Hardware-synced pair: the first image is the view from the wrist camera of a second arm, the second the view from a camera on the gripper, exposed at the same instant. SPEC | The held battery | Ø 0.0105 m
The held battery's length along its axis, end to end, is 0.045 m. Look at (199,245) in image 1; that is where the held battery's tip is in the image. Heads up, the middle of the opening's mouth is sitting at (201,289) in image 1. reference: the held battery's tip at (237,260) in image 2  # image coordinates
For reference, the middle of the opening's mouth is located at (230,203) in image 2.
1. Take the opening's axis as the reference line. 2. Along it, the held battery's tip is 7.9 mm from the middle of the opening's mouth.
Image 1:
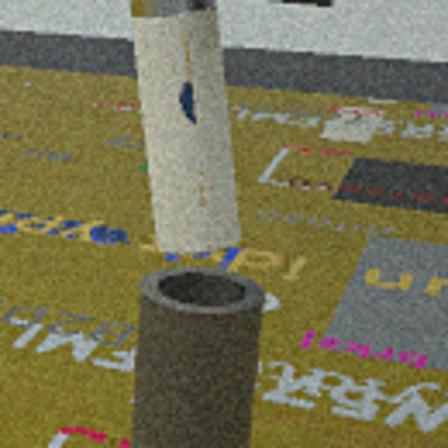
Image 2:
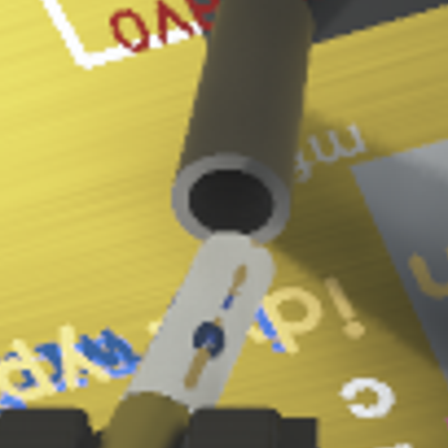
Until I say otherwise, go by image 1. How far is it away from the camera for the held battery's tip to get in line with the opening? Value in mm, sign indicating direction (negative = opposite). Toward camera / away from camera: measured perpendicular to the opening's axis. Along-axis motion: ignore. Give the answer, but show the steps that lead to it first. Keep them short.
Image 1: leading end at (199,245), opening at (201,289)
Image 2: leading end at (237,260), opening at (230,203)
Let g be the gap along the axis, d the offset away from image 1's camera, and s the offset to the right in image 1
s ≈ -0.8 mm
In image 1 it looks 5.7 mm out along the axis: 0.92 g + 0.38 d = 5.7
In image 2 it looks 7.5 mm out along the axis: 0.61 g - 0.57 d - 0.55 s = 7.5
Solving: g = 7.8 mm, d = -4.0 mm
=> 4.0
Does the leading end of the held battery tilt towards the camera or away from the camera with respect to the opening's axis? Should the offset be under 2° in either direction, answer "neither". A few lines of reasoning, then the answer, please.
If it were straight, the held battery would be seen about 70° from end-on
It's seen about 75° from end-on
Its back end leans 75 - 70 = 5° away from the camera, so its leading end points towards the camera
=> Towards
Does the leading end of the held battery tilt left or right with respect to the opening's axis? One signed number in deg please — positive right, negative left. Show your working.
Leading end at (199,245)
30 mm back along its center line: (174,15)
If it were straight, that would be at (217,16)
The difference has a component of 43.4 px left
At about 8.38 px/mm, that's 43.4 / 8.38 = 5.2 mm
Its back end leans asin(5.2 / 30) = 10° that way, so its leading end points right
=> 10
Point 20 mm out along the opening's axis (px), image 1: (213,147)
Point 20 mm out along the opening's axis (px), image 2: (213,298)
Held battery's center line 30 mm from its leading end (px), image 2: (160,420)
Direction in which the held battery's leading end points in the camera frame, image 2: [0.20, -0.59, 0.78]
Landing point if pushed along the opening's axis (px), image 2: (243,225)
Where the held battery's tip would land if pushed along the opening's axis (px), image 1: (194,300)
